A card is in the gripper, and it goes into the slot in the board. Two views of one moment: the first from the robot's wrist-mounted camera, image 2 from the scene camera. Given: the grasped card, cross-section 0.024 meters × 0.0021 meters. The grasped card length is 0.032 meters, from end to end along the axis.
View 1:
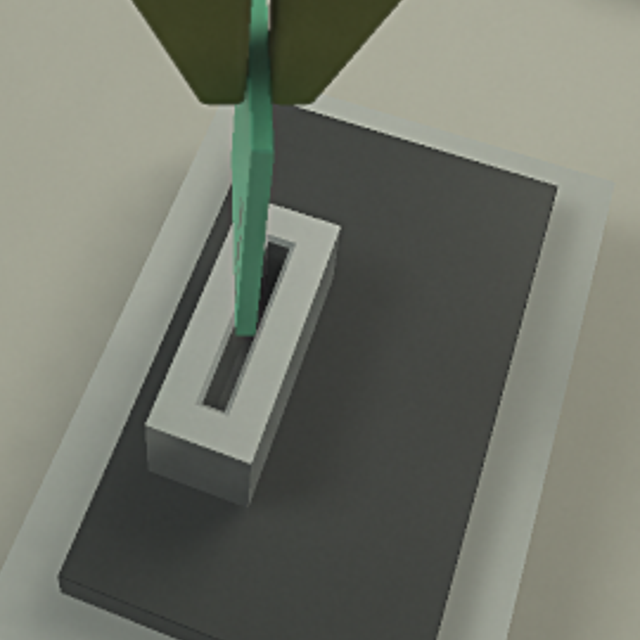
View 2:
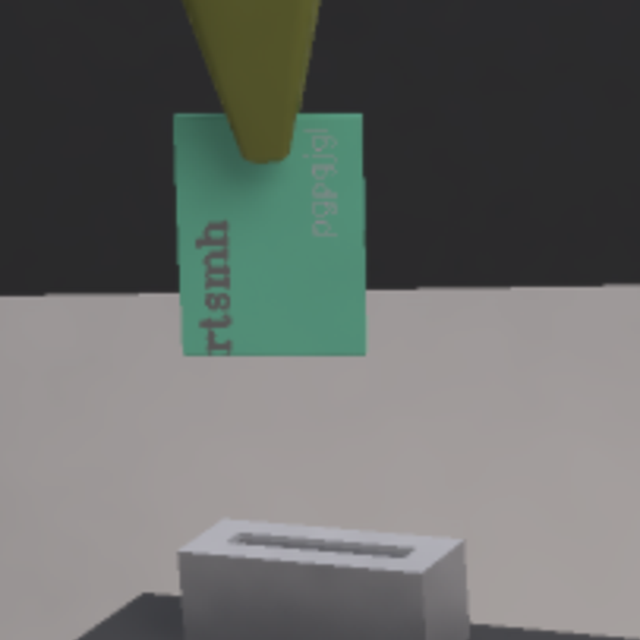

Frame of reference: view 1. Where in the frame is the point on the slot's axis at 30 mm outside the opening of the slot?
(255, 190)

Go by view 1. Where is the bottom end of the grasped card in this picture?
(242, 241)

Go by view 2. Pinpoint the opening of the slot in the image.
(320, 545)

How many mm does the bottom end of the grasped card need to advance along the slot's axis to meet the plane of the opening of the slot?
26 mm

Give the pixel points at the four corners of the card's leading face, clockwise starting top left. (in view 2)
(184, 351), (367, 351), (366, 356), (182, 356)

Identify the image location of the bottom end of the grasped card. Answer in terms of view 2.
(274, 353)

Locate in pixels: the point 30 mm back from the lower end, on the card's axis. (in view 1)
(257, 64)

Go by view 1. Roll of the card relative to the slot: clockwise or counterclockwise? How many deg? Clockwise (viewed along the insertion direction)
Counterclockwise, 21 degrees

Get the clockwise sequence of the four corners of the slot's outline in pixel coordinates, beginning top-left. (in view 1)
(268, 238), (290, 245), (225, 409), (201, 401)

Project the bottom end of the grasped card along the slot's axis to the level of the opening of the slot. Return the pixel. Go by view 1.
(237, 350)

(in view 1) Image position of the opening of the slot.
(247, 320)

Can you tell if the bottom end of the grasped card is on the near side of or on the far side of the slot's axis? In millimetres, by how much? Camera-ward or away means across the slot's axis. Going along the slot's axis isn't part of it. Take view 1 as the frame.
Near side, 4 mm

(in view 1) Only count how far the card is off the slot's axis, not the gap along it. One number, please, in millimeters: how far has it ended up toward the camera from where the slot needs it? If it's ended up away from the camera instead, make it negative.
+4 mm

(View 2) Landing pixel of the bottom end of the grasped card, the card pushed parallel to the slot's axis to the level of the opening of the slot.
(289, 543)

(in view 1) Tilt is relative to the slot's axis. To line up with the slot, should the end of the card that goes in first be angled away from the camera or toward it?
away

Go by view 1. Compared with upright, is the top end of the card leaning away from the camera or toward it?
away

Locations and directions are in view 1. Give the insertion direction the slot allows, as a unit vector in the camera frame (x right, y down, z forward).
[0.00, 0.63, 0.77]
